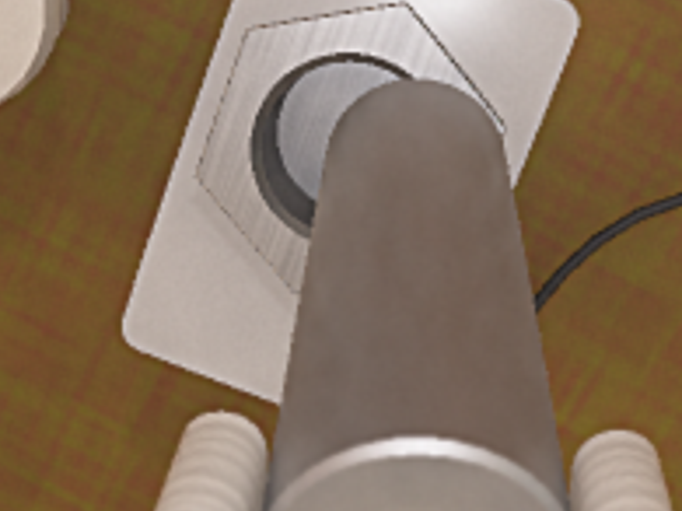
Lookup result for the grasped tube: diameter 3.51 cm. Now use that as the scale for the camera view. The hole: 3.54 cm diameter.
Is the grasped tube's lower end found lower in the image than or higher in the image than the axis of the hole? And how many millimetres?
Lower, 1.8 mm

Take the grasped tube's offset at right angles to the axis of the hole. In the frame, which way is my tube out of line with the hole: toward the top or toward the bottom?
bottom

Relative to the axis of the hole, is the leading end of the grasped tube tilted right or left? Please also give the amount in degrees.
Left, 1 deg

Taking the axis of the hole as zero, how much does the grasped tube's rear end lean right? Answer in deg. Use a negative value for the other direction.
1

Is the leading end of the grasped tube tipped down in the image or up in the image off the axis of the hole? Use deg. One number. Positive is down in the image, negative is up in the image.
-12

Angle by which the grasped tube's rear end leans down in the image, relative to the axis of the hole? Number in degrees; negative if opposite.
12
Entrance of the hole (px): (348, 151)
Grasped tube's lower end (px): (415, 164)
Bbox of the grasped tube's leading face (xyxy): [325, 78, 505, 246]
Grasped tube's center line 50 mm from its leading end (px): (416, 279)
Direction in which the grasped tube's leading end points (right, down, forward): [0.03, -0.46, 0.89]
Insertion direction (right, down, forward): [0.05, -0.26, 0.96]
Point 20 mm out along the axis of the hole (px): (340, 167)
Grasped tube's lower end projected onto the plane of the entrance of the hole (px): (416, 161)
